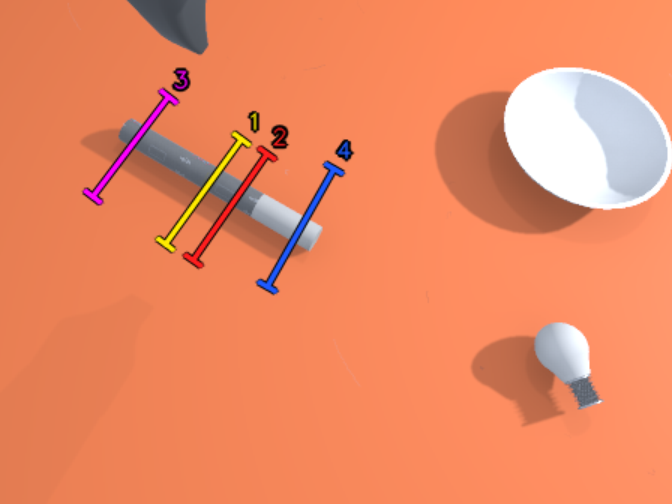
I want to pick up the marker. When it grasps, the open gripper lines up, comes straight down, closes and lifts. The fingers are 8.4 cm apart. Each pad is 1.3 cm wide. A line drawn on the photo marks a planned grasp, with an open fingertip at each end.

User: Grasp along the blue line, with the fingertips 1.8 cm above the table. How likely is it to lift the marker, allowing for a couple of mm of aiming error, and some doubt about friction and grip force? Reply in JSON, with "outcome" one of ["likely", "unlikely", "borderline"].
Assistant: {"outcome": "unlikely"}
